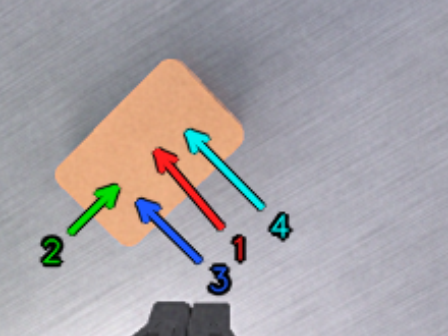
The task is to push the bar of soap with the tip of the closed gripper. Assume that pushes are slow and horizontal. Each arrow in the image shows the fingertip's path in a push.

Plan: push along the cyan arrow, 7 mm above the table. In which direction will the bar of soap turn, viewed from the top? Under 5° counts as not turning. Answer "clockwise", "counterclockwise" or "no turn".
counterclockwise
